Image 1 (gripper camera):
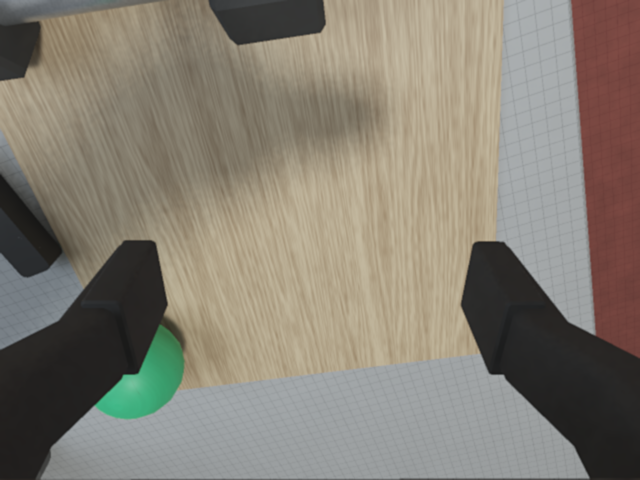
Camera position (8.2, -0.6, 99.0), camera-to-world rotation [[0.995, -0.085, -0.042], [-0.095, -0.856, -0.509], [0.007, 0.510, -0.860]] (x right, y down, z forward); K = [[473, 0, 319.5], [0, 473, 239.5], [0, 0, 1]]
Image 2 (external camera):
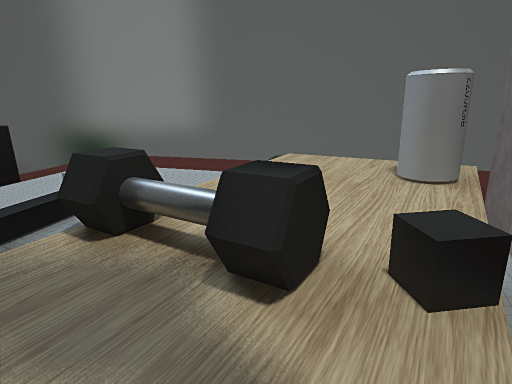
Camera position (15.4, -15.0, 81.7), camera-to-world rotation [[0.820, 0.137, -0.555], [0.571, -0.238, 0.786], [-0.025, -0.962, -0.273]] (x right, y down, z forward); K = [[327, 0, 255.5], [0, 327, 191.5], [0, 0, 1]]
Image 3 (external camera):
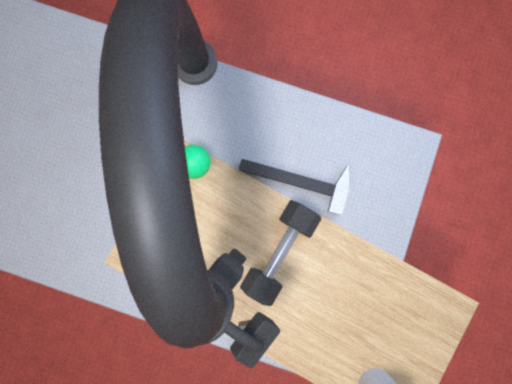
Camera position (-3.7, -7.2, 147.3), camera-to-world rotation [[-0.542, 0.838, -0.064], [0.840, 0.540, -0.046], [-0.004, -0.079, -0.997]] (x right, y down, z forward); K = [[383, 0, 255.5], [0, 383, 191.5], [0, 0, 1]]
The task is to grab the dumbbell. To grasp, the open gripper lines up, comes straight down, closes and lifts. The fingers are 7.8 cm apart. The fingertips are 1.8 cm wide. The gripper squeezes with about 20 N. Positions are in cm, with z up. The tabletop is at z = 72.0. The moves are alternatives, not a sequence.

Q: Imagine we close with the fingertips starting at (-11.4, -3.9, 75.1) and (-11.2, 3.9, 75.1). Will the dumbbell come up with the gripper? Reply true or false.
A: false

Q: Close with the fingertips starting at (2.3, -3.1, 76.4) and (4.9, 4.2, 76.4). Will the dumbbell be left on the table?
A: Yes.
